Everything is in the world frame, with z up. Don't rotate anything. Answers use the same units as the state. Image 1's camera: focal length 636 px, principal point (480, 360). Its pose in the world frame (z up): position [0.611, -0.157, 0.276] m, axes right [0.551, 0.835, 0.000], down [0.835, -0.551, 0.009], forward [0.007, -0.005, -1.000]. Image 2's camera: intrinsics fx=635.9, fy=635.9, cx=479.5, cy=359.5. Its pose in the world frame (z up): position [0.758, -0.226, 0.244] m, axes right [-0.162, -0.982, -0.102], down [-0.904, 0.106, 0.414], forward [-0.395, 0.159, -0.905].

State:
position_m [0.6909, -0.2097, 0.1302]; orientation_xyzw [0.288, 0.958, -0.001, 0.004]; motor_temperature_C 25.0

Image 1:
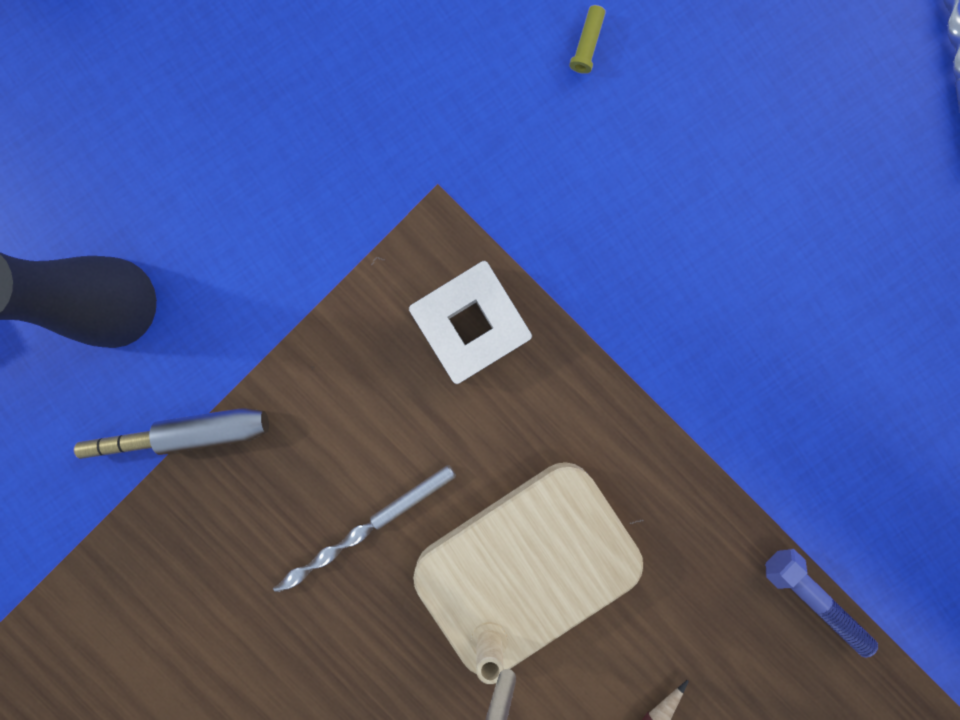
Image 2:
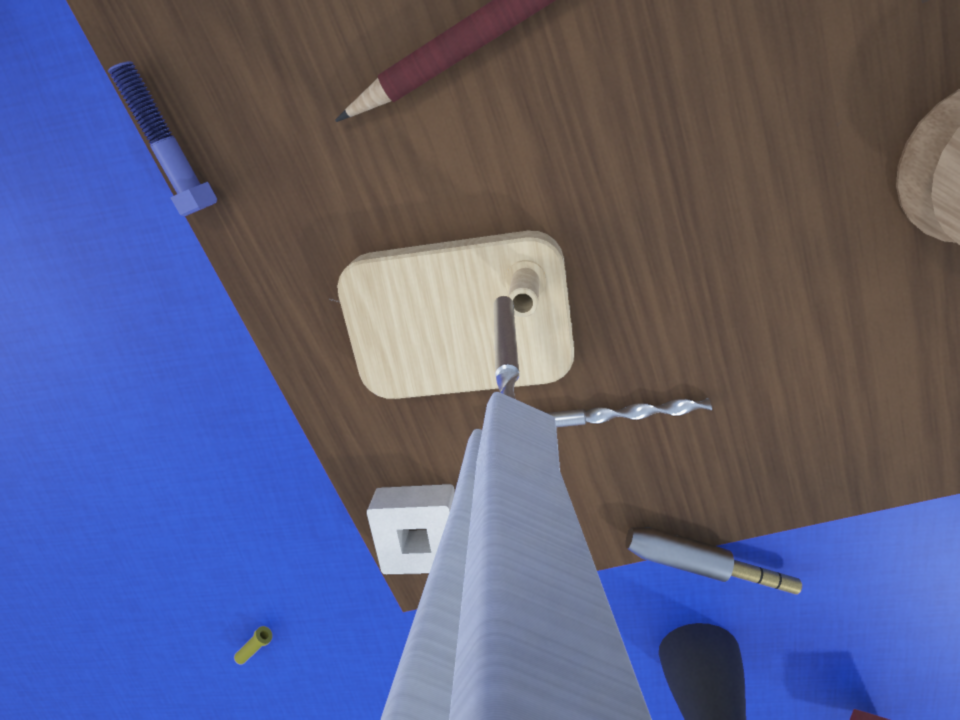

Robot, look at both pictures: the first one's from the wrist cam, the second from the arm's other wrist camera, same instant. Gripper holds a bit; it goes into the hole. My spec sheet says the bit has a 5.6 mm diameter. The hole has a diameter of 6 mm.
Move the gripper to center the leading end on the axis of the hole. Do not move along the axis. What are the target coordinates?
[0.6885, -0.2145, 0.1302]

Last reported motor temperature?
25.0 C
